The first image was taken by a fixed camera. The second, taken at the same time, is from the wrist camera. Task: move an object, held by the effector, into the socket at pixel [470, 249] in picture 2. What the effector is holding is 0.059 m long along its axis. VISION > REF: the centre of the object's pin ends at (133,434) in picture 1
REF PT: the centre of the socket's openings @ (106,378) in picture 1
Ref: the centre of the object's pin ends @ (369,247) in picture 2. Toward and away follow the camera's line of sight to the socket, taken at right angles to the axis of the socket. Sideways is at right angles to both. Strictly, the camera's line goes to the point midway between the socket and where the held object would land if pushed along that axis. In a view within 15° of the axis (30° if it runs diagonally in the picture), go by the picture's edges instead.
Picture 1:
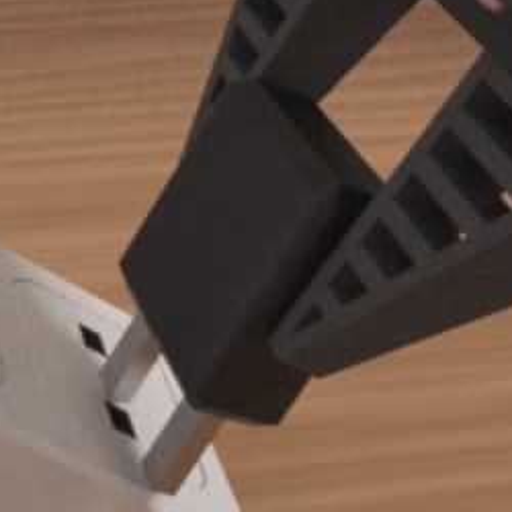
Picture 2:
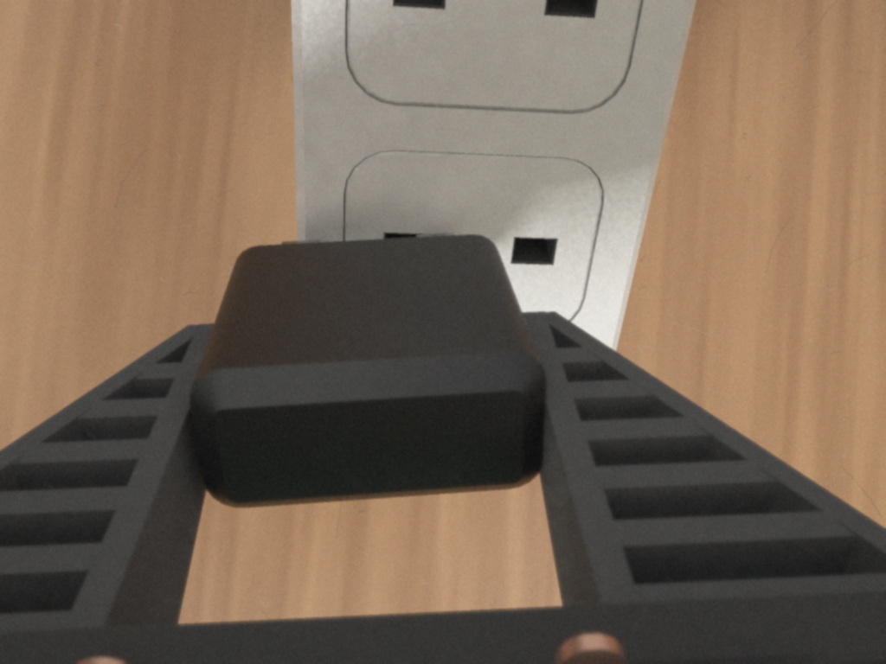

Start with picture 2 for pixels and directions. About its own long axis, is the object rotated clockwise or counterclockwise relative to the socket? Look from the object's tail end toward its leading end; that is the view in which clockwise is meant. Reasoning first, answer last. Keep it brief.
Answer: Across its leading end, its midline runs from (283,251) to (454,242)
Matched to the socket, that would run from (282,244) to (454,249)
So it's rolled about 5° counterclockwise
Answer: counterclockwise
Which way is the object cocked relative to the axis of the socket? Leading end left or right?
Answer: left
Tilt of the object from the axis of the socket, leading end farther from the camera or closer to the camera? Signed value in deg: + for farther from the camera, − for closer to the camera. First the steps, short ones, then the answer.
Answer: Leading end at (369,247)
50 mm back along its center line: (372,403)
If it were straight, that would be at (366,452)
The difference has a component of 45.2 px closer to the camera
At about 6.53 px/mm, that's 45.2 / 6.53 = 6.9 mm
Its tail end leans asin(6.9 / 50) = 8° that way, so its leading end points farther from the camera
Answer: 8
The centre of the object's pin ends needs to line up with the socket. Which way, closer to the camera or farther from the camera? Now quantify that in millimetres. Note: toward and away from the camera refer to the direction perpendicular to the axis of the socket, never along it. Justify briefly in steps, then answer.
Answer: Picture 2: leading end at (369,247), socket at (470,249)
Picture 1: leading end at (133,434), socket at (106,378)
Let g be the gap along the axis, d the offset away from picture 2's camera, and s the offset to the right in picture 2
s ≈ -16.9 mm
In picture 2 it looks -3.3 mm out along the axis: 0.5 g + 0.86 d + 0.1 s = -3.3
In picture 1 it looks -3.9 mm out along the axis: 0.92 g + 0.25 d + 0.29 s = -3.9
Solving: g = 1.9 mm, d = -3.0 mm
Answer: farther, 3.0 mm
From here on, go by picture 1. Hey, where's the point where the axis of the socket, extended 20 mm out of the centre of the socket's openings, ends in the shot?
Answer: (177,294)
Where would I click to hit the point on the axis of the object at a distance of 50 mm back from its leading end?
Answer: (294,185)
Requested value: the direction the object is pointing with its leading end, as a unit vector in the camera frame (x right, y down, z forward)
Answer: [-0.44, 0.84, 0.32]
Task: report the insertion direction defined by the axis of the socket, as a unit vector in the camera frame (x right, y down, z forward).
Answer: [-0.56, 0.77, 0.29]
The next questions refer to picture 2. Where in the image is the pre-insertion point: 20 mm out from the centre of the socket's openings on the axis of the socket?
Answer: (482,313)
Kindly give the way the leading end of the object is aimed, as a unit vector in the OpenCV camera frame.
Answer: [-0.08, -0.45, 0.89]
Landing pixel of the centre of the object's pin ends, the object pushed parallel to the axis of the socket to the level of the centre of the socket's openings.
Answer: (369,241)
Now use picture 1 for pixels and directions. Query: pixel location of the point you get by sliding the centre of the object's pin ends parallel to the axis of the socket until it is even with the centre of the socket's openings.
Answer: (126,442)
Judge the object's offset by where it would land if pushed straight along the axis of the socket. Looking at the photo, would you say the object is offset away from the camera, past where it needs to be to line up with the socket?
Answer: No
